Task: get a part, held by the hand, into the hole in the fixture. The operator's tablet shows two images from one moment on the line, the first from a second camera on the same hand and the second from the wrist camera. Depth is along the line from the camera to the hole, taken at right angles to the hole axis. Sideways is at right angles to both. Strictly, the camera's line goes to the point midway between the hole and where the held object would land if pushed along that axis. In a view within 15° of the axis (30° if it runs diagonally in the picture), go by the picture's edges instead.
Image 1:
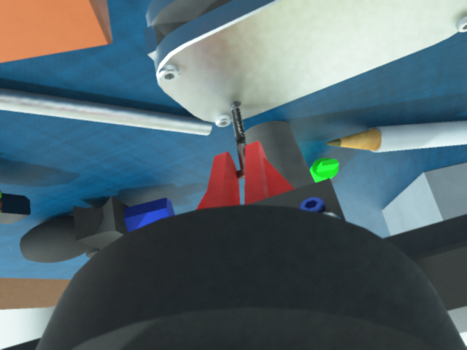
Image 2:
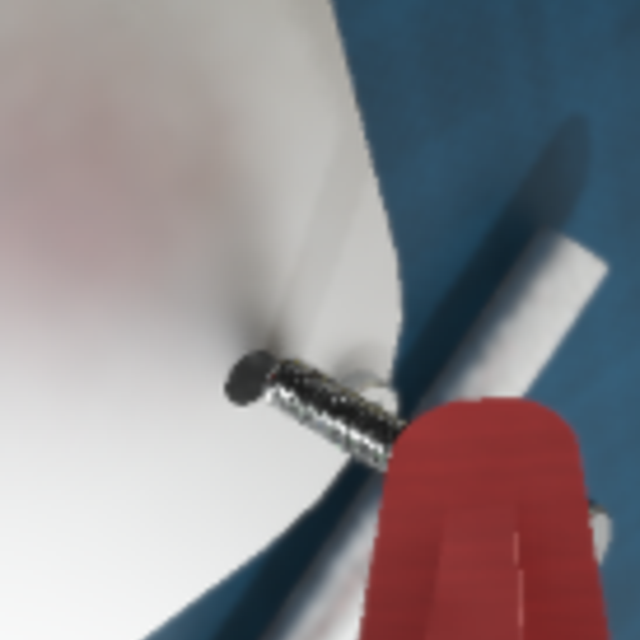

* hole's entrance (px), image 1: [236, 104]
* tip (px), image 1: [235, 108]
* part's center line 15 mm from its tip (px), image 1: [244, 160]
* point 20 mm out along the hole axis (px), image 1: [252, 170]
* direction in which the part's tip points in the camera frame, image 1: [-0.17, -0.98, 0.15]
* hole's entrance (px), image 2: [250, 378]
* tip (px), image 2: [282, 379]
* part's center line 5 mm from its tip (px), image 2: [352, 422]
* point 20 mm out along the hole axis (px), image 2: [499, 581]
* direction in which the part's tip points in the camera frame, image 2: [-0.78, -0.40, 0.47]
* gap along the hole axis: 0.4 mm
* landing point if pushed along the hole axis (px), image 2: [277, 375]
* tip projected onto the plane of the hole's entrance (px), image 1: [234, 107]
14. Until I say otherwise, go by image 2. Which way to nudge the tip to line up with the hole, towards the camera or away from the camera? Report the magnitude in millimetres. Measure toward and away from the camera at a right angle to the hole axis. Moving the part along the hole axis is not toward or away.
towards, 1.5 mm
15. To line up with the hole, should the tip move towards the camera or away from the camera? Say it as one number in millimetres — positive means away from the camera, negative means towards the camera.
-1.5
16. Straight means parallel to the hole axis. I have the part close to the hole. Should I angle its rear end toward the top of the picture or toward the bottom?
Bottom
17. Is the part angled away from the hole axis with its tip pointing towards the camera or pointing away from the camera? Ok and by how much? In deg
towards, 10°
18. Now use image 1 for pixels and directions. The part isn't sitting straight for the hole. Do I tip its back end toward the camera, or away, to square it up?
Toward
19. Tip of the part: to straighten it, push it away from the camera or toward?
Away
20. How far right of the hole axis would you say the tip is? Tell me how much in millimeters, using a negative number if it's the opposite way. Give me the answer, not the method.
-0.5
